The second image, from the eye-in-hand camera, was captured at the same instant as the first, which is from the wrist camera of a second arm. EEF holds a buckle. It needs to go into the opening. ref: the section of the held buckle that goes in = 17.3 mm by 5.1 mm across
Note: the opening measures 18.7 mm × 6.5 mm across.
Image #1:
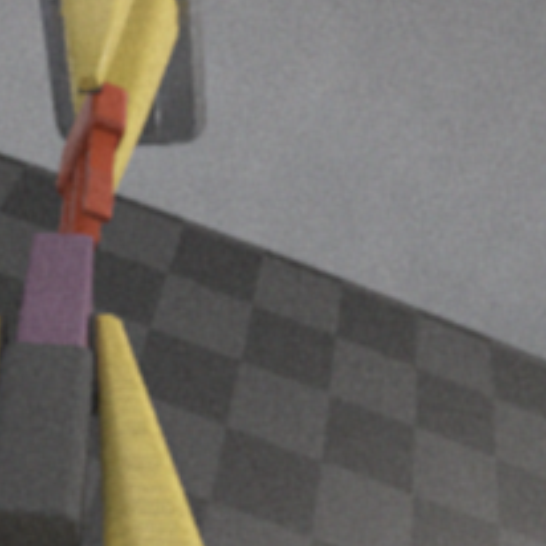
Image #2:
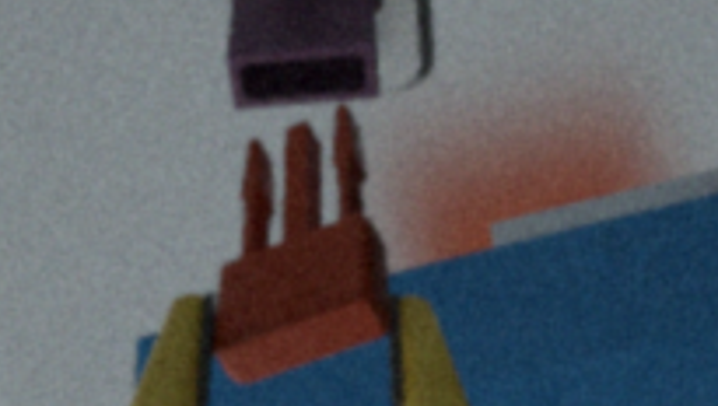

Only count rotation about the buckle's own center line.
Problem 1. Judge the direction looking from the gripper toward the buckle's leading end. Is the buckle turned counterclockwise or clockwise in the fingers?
Counterclockwise
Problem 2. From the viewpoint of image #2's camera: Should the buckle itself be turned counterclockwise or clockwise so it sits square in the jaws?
Clockwise
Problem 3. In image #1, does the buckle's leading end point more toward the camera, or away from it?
Toward
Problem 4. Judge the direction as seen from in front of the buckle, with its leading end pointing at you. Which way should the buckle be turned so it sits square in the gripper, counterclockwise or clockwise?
Counterclockwise
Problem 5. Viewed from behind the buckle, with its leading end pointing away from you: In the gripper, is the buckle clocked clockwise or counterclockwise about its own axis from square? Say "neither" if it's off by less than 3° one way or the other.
Counterclockwise
